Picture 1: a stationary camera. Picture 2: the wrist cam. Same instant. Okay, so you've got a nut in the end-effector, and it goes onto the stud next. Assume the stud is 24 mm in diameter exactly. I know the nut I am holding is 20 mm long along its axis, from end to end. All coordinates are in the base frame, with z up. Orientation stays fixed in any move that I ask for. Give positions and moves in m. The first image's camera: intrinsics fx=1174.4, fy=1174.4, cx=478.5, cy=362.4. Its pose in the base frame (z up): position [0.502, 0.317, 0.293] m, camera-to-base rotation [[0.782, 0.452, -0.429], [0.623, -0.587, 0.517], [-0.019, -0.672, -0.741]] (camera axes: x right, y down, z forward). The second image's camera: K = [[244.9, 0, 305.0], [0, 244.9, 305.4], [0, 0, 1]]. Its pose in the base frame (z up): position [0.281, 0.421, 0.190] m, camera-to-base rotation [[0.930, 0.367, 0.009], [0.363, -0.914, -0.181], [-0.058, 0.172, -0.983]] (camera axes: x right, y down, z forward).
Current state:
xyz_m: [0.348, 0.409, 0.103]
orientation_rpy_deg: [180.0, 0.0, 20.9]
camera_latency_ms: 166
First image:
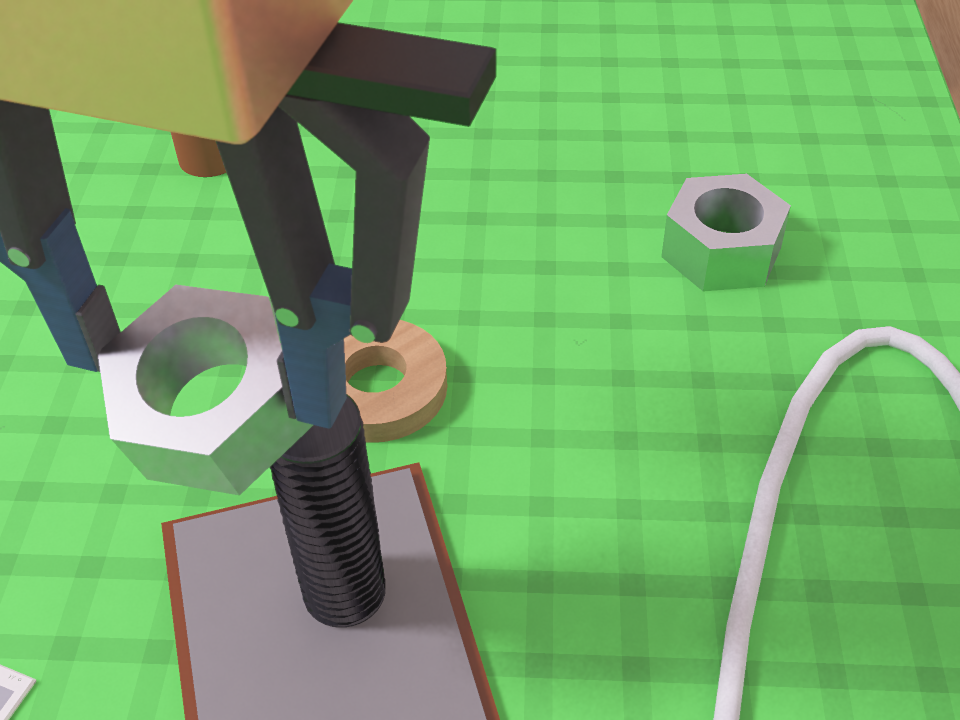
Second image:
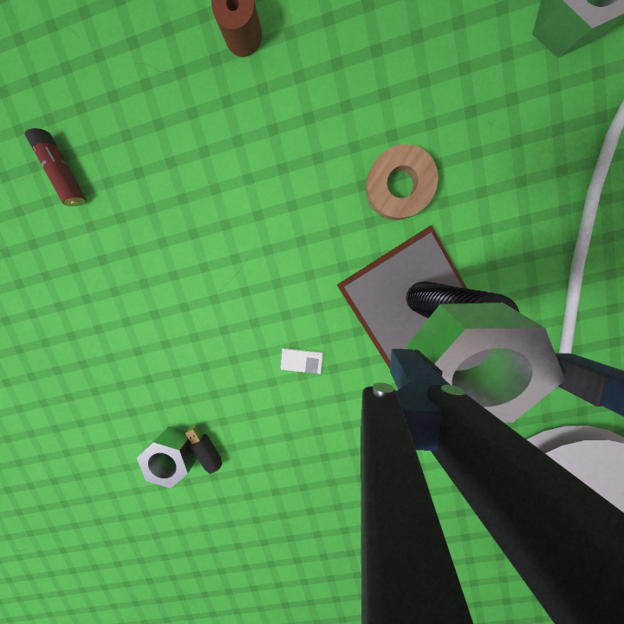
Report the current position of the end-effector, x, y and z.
[0.348, 0.409, 0.103]

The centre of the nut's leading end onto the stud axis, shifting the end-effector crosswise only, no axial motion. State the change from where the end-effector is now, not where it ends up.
[0.012, 0.015, 0.000]
